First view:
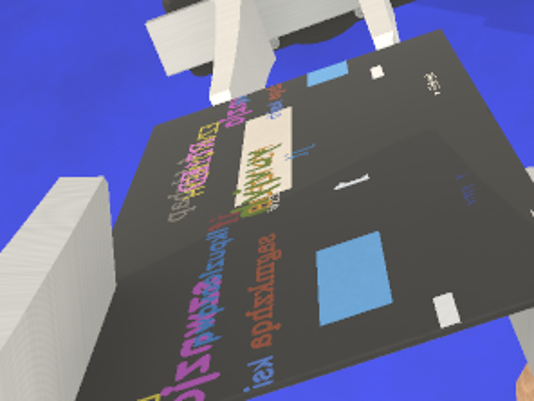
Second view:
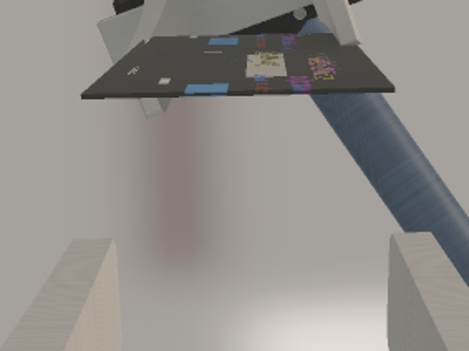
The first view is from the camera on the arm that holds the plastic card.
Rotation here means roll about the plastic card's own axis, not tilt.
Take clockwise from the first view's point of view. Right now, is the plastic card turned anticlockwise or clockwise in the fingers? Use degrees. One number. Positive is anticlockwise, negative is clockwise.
+19

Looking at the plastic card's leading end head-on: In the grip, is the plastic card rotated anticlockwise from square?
No

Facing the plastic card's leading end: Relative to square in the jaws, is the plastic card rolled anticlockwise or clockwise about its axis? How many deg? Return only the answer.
Clockwise, 19 deg
